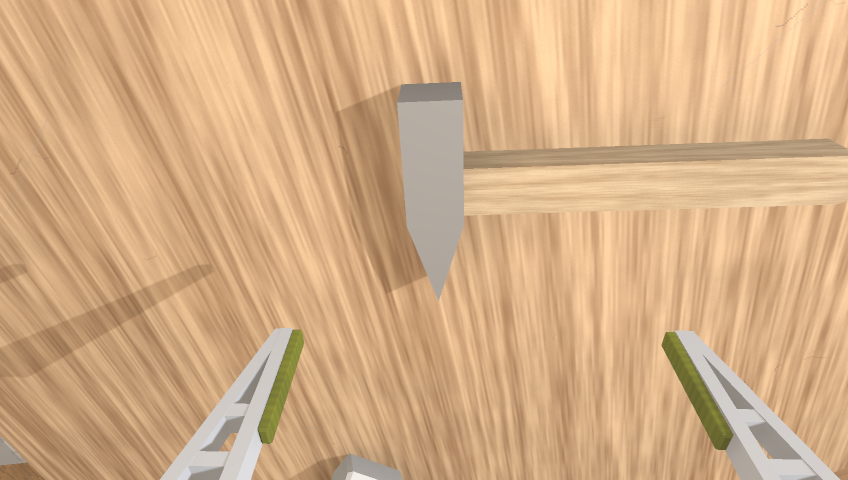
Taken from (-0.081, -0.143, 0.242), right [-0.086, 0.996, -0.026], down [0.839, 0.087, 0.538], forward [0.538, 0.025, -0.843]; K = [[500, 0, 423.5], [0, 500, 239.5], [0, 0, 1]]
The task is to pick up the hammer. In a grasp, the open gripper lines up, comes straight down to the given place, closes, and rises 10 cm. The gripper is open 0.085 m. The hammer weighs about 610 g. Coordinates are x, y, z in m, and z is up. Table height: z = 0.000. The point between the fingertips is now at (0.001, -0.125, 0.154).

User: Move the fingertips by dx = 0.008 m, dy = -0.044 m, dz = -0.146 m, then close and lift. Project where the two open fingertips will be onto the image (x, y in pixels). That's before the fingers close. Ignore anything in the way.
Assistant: (282, 133) and (455, 132)

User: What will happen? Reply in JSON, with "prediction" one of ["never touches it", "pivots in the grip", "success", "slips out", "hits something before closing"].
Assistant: {"prediction": "hits something before closing"}

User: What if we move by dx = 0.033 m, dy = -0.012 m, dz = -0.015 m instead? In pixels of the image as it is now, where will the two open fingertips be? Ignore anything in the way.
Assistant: (279, 376) and (565, 379)
